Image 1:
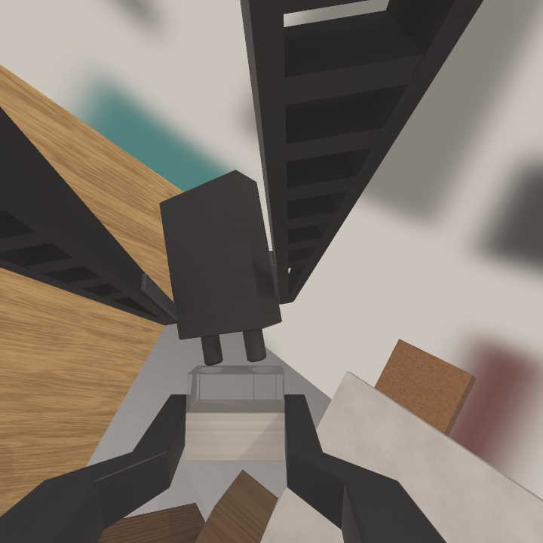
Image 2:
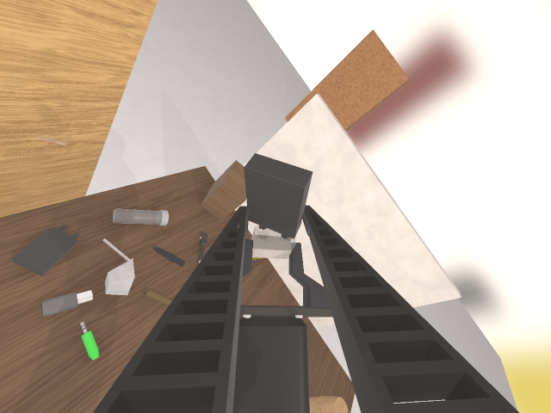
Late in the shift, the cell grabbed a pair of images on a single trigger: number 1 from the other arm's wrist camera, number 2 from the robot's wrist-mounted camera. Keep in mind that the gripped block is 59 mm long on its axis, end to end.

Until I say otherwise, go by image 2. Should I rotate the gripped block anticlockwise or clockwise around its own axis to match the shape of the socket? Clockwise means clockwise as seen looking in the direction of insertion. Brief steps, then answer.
Across its tip, its midline runs from (259,224) to (289,236)
Matched to the socket, that would run from (257,231) to (290,230)
So it's rolled about 27° clockwise
Final answer: anticlockwise
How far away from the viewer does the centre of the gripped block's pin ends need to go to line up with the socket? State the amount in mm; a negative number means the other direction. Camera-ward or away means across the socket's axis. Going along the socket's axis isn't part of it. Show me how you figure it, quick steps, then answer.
Image 2: tip at (274,230), socket at (275,235)
Image 1: tip at (234,361), socket at (238,369)
Let g be the gap along the axis, d the offset away from image 2's camera, and s the offset to the right in image 2
s ≈ -2.1 mm
In image 2 it looks 2.4 mm out along the axis: 0.55 g + 0.83 d + 0.01 s = 2.4
In image 1 it looks 2.5 mm out along the axis: 0.97 g + 0.2 d - 0.11 s = 2.5
Solving: g = 2.0 mm, d = 1.6 mm
Final answer: -1.6
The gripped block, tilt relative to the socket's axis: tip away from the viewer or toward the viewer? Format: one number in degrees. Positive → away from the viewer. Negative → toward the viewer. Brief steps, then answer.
Tip at (274,230)
50 mm back along its center line: (277,181)
If it were straight, that would be at (293,182)
The difference has a component of 4.0 px toward the viewer
At about 1.26 px/mm, that's 4.0 / 1.26 = 3.2 mm
Its back end leans asin(3.2 / 50) = 4° that way, so its tip points away from the viewer
Final answer: 4
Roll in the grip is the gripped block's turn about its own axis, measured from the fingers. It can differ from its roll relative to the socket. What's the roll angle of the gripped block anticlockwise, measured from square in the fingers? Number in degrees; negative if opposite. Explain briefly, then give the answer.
Across its tip, its midline runs from (259,224) to (289,236)
Square in the fingers, that would run from (257,231) to (290,230)
So it's rolled about 27° clockwise
Final answer: -27
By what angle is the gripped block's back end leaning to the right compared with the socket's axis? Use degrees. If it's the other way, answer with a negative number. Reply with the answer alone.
-10
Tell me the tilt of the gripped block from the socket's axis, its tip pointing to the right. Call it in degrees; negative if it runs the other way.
10
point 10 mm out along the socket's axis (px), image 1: (238,338)
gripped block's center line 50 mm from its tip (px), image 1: (211,217)
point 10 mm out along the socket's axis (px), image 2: (278,227)
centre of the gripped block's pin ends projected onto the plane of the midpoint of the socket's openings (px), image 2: (273,232)
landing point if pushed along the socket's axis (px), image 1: (234,368)
